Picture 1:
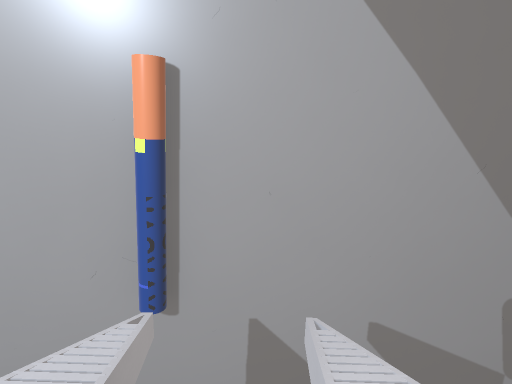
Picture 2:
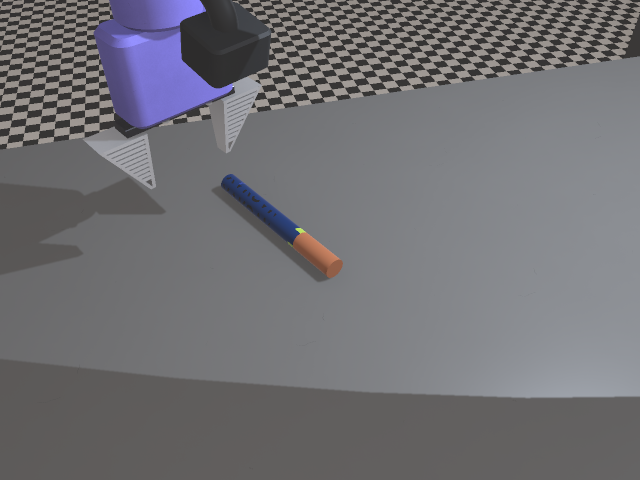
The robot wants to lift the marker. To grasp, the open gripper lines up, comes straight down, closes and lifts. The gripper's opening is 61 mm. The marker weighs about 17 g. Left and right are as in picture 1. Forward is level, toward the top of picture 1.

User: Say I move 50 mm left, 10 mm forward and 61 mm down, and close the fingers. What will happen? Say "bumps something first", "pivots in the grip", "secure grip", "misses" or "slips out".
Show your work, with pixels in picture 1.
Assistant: Open fingertips: (100, 242) and (204, 245)
Their height above the table: 5 mm
Way in: clear.
The fingers overlap it by 11 mm from their tips.
Width at the pads: 15 mm
Once gripped, the pads press on it head-on.
Weight: about 17 g
Center of mass: (151, 192), 32 mm horizontally from the middle of where it's gripped
The pads can hold that.
Answer: secure grip
